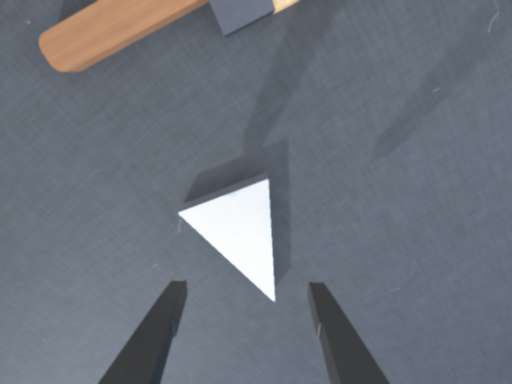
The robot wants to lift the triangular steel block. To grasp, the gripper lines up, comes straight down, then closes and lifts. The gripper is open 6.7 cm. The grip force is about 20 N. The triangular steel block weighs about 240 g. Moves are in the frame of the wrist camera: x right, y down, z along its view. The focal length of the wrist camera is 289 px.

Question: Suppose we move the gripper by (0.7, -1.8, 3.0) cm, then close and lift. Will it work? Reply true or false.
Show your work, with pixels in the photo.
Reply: Open fingertips: (209, 244) and (310, 245)
Their height above the table: 0.6 cm
Way in: clear.
The fingers overlap it by 0.7 cm from their tips.
Width at the pads: 3.2 cm
Once gripped, the pads press on it about 20° from head-on.
Weight: about 240 g
Center of mass: (242, 230), 1.1 cm horizontally from the middle of where it's gripped
The pads can hold that.
Answer: true

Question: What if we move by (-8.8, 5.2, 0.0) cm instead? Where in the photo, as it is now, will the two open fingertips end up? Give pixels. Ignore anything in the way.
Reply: (28, 380) and (150, 381)

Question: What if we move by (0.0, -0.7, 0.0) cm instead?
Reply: (187, 273) and (307, 275)

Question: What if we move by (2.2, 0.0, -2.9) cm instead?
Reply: (219, 308) and (366, 309)

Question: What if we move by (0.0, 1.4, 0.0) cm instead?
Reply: (186, 311) and (306, 312)

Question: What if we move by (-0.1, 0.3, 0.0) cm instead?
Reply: (185, 292) and (306, 293)

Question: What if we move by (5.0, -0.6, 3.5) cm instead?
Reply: (273, 260) and (371, 262)

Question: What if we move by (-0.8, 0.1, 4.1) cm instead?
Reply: (189, 269) and (285, 270)
